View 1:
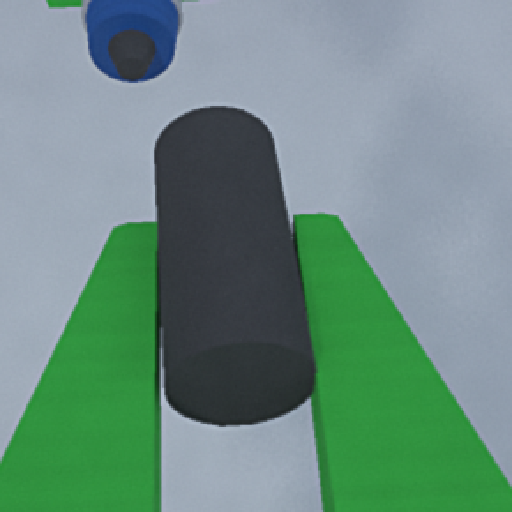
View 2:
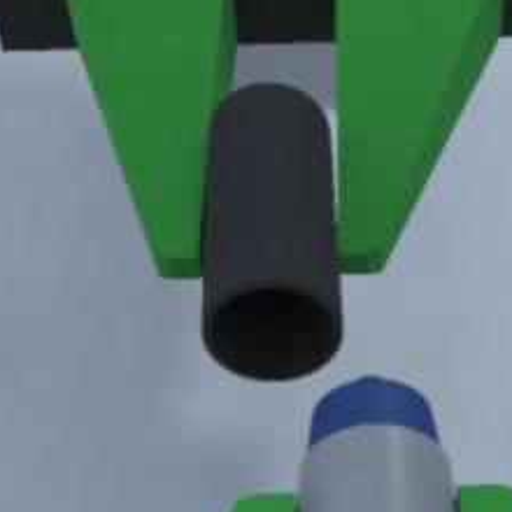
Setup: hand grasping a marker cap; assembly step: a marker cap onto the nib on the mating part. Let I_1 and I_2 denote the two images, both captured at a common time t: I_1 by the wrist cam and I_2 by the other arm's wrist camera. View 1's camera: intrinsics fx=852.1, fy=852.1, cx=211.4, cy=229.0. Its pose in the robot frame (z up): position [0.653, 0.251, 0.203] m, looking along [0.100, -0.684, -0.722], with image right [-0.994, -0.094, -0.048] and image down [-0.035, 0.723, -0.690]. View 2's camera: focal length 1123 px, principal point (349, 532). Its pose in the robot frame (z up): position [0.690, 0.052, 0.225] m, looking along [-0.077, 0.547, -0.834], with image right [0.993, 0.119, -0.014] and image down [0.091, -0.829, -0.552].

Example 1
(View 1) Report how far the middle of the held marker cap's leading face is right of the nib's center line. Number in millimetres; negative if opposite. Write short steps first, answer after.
Leading end at (214, 152), nib at (131, 69)
Gap along the axis ≈ 15.2 mm
Pushed straight on, it lands at (209, 87)
Its miss has a component of 76.8 px right
Scale that way ≈ 6.15 px/mm
Offset = 76.8 / 6.15 = 12.5 mm
=> 12.5
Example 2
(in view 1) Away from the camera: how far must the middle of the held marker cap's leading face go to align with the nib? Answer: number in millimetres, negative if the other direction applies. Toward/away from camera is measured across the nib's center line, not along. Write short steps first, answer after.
View 1: leading end at (214, 152), nib at (131, 69)
View 2: leading end at (272, 335), nib at (370, 389)
Let g be the gap along the axis, d the offset away from view 1's camera, and s the offset to the right in view 1
s ≈ 12.5 mm
In view 1 it looks 12.1 mm out along the axis: 0.63 g + 0.77 d - 0.06 s = 12.1
In view 2 it looks 7.7 mm out along the axis: 0.72 g - 0.7 d - 0.01 s = 7.7
Solving: g = 15.1 mm, d = 4.3 mm
=> -4.3
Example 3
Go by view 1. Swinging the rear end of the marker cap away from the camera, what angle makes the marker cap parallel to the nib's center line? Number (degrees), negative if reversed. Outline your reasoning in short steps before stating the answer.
If it were straight, the marker cap would be seen about 45° from end-on
It's seen about 43° from end-on
Its rear end leans 45 - 43 = 2° towards the camera, so its leading end points away from the camera
=> 2
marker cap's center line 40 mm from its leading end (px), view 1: (239, 373)
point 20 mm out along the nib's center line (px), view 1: (130, 157)
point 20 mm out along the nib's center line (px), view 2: (364, 278)
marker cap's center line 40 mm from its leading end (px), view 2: (269, 145)
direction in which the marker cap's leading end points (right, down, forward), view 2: [0.05, 0.82, -0.57]
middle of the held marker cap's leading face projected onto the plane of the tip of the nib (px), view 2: (270, 420)
